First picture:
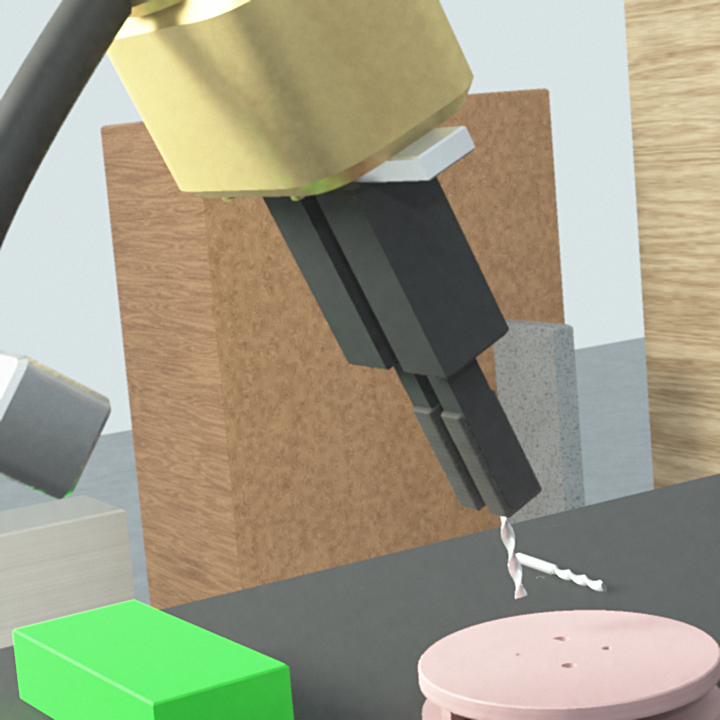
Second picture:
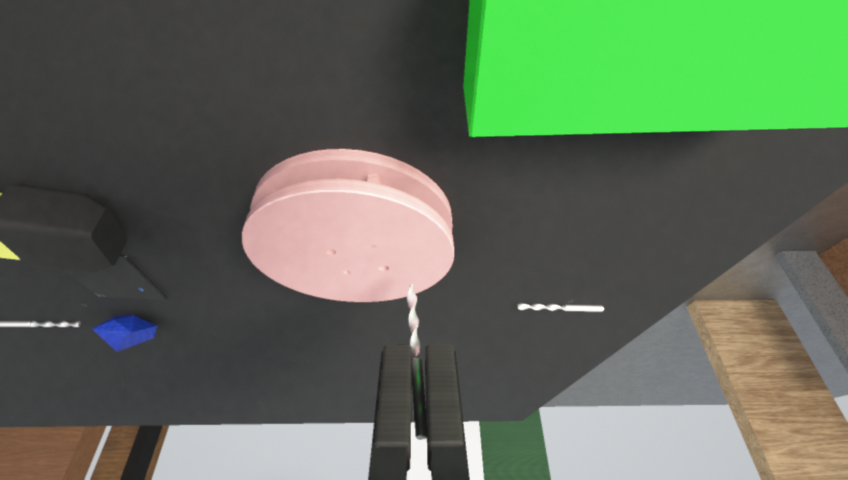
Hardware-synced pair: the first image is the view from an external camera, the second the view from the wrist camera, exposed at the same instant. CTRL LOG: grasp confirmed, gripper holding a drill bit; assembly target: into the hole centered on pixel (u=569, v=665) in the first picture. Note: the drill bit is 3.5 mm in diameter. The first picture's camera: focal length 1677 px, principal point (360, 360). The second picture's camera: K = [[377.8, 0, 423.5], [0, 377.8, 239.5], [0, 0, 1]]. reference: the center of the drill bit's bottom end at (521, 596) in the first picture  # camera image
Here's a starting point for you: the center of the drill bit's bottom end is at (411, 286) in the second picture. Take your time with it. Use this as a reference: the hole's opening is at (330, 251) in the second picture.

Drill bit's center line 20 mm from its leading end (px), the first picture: (505, 523)
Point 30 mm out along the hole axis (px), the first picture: (560, 546)
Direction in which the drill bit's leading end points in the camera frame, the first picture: [0.22, 0.97, 0.14]
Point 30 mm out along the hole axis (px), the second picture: (318, 333)
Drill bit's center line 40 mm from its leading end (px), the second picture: (419, 401)
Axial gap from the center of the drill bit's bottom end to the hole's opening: 0.0101 m
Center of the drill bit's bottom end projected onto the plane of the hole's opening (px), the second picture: (411, 262)
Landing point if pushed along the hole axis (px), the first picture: (523, 633)
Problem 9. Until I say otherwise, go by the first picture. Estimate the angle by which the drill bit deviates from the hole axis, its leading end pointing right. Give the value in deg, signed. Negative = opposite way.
8
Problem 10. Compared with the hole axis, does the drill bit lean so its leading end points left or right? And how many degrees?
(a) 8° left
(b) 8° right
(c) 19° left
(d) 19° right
b
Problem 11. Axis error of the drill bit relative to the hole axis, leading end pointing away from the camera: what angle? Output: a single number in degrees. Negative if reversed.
1
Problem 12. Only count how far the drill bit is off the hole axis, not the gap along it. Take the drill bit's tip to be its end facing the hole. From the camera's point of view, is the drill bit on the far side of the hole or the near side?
The far side
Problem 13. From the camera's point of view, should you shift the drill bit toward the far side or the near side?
The near side
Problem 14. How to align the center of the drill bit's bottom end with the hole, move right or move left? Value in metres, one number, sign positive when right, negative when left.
0.0108
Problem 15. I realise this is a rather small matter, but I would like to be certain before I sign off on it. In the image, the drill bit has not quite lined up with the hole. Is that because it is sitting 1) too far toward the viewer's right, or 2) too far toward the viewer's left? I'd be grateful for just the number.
2
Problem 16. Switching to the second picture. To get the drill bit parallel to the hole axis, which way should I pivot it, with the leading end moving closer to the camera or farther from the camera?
Closer
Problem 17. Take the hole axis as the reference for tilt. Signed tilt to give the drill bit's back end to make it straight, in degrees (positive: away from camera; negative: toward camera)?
+7°
